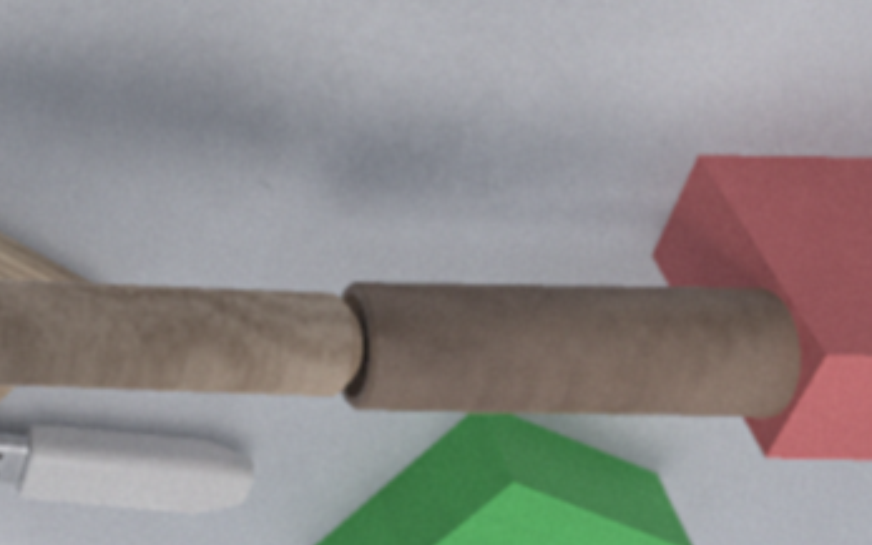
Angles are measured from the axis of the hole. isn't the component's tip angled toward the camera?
no
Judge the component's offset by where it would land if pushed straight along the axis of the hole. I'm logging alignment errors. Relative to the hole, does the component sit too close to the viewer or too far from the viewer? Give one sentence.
It sits too close to the viewer.
